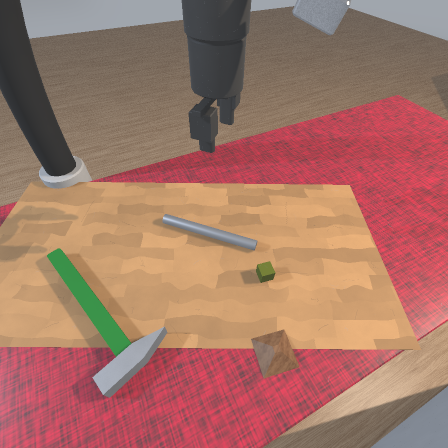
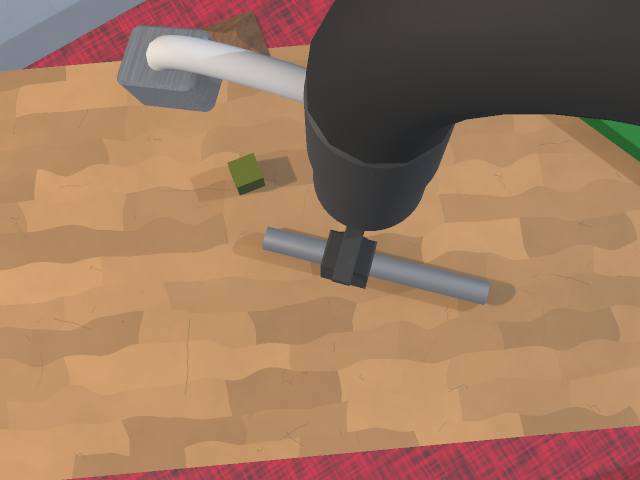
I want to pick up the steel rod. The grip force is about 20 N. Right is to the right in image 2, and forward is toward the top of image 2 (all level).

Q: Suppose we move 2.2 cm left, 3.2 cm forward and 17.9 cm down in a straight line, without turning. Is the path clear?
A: Yes
